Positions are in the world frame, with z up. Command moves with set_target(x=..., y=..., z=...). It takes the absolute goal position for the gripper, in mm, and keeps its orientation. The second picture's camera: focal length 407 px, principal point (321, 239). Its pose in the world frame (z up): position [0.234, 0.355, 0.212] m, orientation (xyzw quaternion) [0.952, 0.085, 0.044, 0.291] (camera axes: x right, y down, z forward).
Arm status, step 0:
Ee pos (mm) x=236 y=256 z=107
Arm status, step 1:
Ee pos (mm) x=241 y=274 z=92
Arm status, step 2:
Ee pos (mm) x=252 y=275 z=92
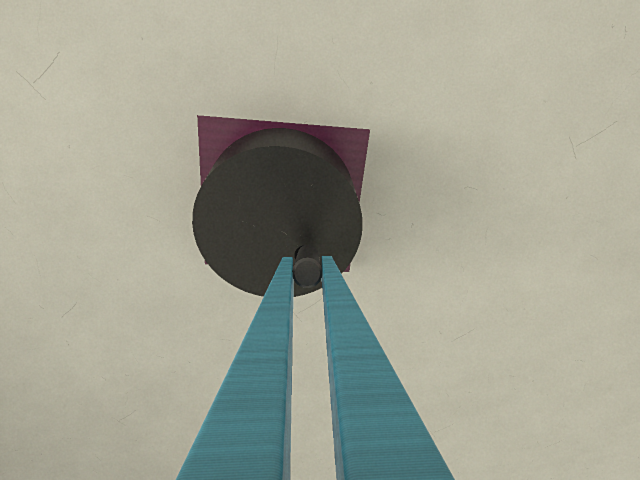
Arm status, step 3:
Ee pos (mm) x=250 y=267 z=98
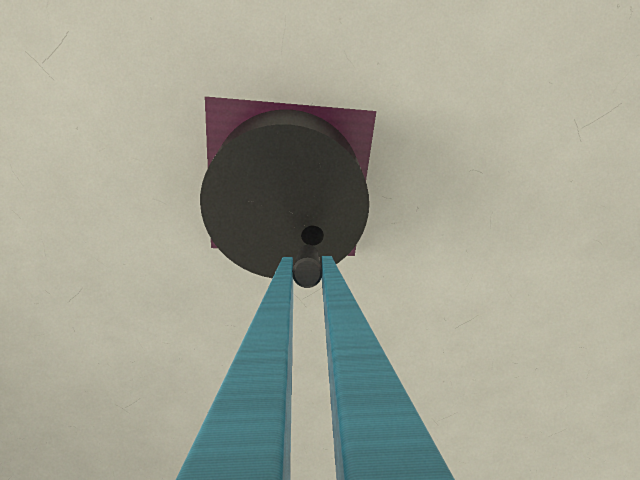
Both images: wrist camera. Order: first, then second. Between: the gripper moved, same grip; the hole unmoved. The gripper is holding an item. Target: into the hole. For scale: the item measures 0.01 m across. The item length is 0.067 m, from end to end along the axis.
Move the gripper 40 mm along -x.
set_target(x=210, y=267, z=98)
